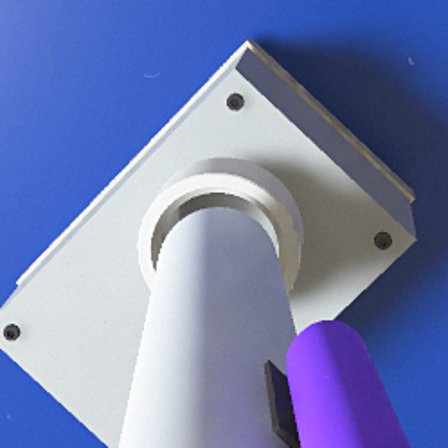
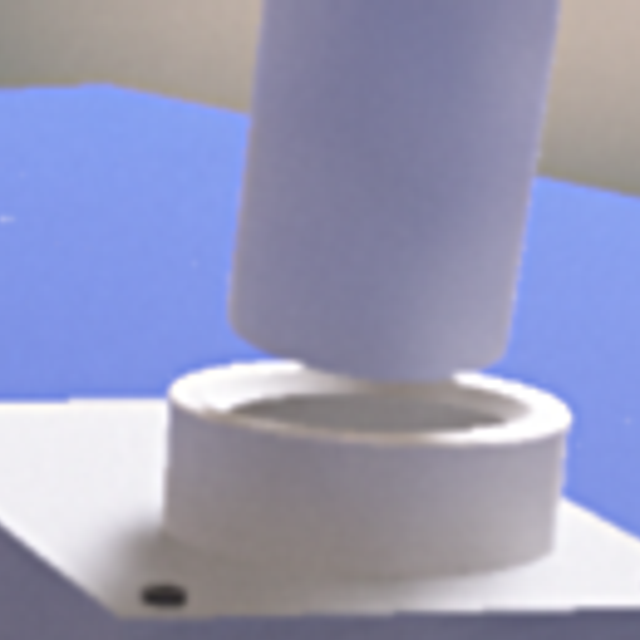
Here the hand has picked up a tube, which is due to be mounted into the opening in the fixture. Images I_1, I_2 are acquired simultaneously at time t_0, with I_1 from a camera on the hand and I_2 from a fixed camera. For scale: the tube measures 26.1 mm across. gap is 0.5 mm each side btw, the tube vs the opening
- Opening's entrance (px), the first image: (218, 253)
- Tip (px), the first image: (218, 266)
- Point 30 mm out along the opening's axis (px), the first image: (196, 313)
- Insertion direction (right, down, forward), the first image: [0.10, -0.15, 0.98]
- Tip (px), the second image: (366, 327)
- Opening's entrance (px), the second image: (368, 400)
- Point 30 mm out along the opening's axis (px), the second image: (394, 67)
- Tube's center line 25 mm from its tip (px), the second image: (403, 59)
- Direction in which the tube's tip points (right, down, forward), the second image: [-0.07, 0.83, 0.55]
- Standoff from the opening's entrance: 6.8 mm
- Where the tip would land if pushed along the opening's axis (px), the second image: (360, 401)
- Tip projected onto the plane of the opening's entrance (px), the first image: (222, 254)
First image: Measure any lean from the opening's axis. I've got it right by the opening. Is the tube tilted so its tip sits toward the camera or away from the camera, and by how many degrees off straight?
Tip away from the camera, 10°
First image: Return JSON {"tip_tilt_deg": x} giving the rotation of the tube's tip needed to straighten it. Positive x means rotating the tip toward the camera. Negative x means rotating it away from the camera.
{"tip_tilt_deg": 10}
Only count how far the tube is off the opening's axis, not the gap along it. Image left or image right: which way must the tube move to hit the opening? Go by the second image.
Image right
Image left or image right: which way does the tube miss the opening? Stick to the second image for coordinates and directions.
Image left
